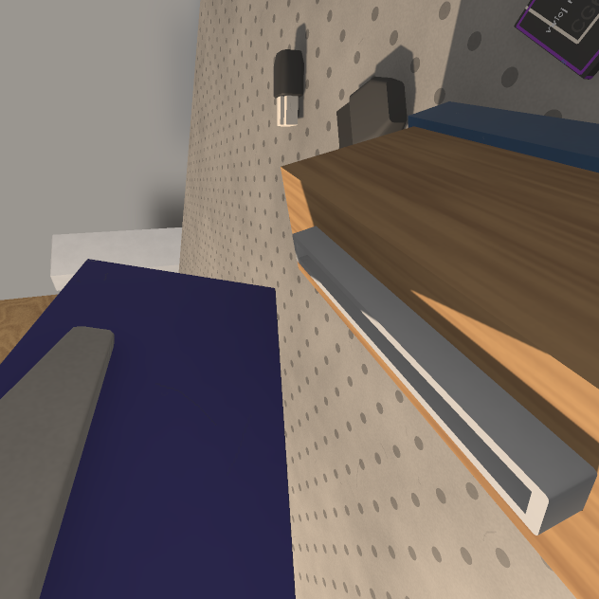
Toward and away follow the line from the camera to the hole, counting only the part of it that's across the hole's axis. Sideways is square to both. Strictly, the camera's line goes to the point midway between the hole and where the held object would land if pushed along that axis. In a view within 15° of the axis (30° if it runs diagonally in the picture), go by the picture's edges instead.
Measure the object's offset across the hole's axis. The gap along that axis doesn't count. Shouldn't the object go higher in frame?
Yes
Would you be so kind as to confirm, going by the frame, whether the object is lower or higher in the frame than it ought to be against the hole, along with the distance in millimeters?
Lower, 4.7 mm
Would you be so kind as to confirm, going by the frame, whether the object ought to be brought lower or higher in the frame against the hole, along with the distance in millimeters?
Higher, 4.7 mm
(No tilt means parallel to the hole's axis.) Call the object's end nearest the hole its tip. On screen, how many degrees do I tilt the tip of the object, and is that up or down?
28°, up
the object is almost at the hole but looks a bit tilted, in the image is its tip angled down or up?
its tip is angled down.
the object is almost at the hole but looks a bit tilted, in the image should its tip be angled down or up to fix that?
its tip should be angled up.
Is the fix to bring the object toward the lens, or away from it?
Toward the lens, 5.9 mm.
